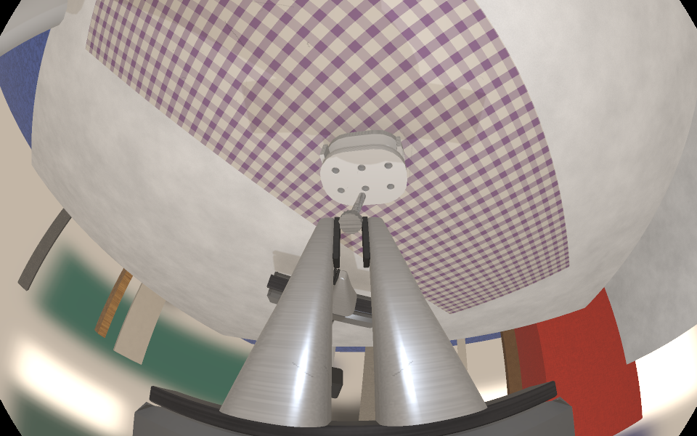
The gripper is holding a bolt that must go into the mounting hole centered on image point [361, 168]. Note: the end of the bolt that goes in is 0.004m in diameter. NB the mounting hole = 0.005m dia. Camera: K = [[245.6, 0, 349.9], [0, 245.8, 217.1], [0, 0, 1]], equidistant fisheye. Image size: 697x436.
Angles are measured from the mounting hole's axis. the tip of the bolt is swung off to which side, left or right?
right

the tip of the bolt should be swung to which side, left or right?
left

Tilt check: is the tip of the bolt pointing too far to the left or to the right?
right

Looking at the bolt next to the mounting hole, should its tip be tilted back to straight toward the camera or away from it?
Its tip should be tilted back toward the camera.

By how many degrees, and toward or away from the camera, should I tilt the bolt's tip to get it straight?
20 degrees, toward the camera.

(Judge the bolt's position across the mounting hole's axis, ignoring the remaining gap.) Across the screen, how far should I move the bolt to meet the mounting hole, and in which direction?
2 mm to the left

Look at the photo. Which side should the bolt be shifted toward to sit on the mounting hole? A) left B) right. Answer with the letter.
A

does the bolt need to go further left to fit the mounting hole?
yes

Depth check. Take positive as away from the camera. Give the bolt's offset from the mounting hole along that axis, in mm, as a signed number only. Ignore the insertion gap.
-7

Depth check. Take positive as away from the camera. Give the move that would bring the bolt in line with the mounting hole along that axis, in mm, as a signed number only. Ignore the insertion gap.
+7
